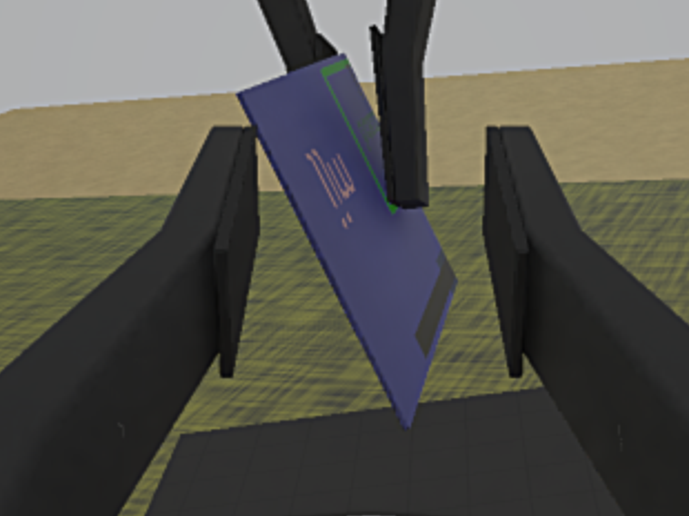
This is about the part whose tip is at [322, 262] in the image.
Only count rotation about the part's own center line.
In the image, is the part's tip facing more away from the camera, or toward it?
Toward

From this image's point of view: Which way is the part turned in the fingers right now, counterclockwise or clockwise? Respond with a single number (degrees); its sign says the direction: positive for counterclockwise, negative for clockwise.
18.1
